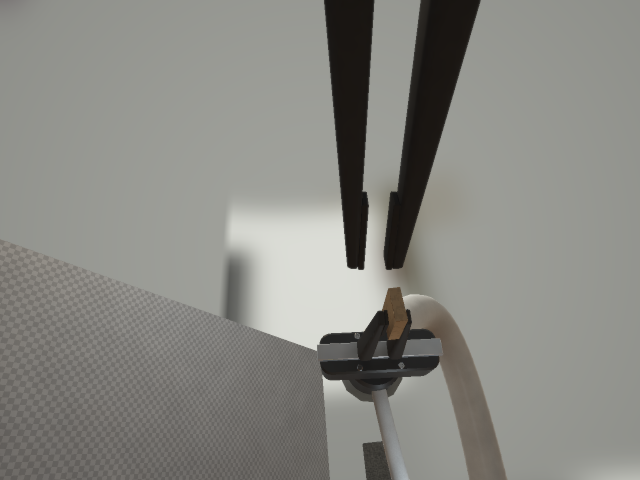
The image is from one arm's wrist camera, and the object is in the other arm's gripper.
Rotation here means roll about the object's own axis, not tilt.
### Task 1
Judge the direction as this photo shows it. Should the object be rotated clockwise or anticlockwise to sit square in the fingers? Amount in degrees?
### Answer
Clockwise, 4°
